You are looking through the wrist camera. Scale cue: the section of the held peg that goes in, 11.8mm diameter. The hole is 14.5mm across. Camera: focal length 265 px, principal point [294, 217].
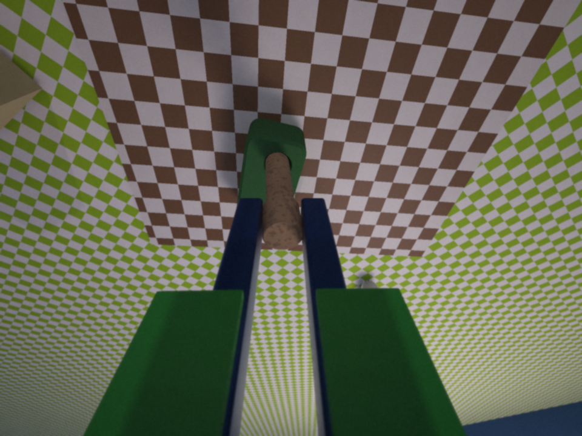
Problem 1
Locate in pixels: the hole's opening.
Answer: [277, 165]
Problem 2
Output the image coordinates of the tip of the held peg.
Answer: [277, 163]
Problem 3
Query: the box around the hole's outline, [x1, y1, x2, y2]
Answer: [263, 152, 291, 177]
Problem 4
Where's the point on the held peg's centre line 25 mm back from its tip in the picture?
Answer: [279, 191]
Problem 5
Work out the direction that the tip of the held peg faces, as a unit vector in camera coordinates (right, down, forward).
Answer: [-0.09, -0.65, 0.75]
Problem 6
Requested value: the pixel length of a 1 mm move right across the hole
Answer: 1.9
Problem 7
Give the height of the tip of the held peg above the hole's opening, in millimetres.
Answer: 3.9
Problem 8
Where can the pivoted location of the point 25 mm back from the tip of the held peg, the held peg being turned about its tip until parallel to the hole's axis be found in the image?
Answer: [275, 192]
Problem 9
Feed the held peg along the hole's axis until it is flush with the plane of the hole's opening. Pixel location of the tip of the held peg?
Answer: [277, 159]
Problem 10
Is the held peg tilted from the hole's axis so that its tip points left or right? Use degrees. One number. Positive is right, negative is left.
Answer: -3
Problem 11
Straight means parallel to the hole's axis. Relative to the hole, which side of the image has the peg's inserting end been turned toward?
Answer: Left
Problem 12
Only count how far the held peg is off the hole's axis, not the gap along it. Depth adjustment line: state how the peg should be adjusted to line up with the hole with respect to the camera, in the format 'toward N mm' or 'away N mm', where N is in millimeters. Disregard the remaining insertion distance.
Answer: away 3.5 mm
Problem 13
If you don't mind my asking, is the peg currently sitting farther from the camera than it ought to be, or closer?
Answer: closer
